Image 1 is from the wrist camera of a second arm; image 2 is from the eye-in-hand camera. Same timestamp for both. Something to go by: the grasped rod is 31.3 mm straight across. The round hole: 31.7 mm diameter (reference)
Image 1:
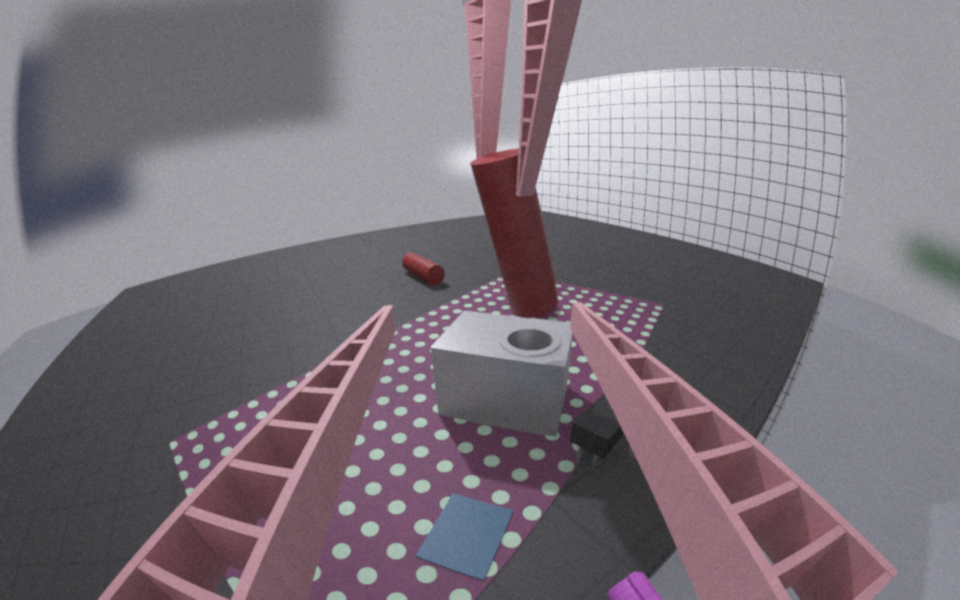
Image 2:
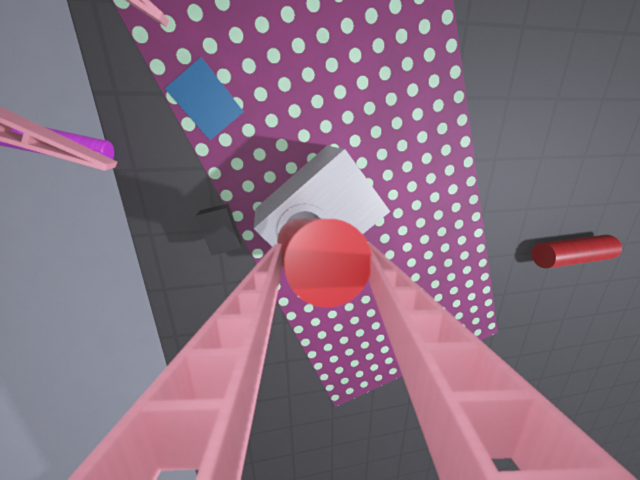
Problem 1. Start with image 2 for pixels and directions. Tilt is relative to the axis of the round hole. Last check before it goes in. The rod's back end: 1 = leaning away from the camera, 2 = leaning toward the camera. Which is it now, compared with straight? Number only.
2

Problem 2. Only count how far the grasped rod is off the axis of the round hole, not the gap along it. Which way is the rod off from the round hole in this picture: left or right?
left

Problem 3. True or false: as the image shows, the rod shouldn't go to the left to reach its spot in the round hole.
True

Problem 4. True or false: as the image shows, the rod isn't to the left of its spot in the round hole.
False

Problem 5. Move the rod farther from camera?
Yes
